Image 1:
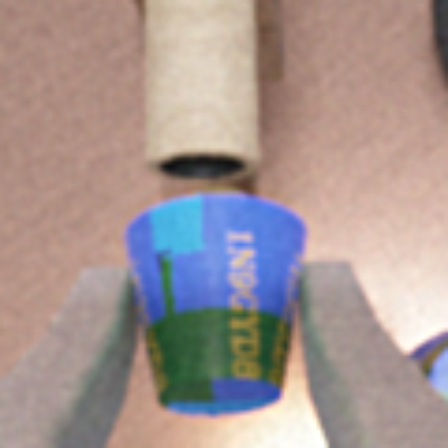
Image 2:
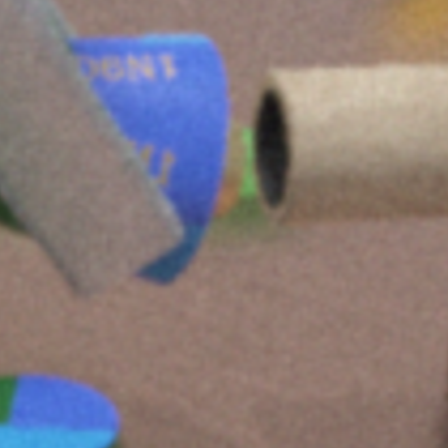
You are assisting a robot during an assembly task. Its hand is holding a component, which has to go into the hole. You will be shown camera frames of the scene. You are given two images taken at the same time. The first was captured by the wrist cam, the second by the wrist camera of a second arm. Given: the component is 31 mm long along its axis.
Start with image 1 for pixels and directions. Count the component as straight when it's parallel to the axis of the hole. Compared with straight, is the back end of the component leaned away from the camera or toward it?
Toward the camera
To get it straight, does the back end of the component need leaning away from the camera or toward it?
Away from the camera
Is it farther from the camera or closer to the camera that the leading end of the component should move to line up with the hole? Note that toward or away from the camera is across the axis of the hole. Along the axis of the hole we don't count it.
closer
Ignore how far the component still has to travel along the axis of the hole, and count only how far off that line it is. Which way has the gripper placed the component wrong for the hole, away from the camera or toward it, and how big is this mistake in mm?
Away from the camera, 1.2 mm.
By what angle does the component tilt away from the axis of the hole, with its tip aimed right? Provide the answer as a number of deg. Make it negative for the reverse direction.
0
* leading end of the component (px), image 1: (215, 203)
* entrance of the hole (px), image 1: (202, 167)
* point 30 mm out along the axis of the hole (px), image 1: (205, 363)
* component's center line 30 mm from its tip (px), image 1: (220, 392)
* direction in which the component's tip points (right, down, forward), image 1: [-0.04, -0.87, 0.49]
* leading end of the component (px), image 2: (227, 168)
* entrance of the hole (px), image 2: (271, 148)
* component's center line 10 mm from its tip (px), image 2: (143, 154)
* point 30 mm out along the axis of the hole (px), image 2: (6, 160)
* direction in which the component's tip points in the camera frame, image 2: [0.91, 0.17, 0.38]
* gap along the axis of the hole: 5.5 mm
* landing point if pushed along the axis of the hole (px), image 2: (274, 166)
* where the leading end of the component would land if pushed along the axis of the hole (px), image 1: (214, 169)
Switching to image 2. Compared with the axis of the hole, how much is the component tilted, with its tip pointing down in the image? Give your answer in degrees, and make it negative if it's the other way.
11
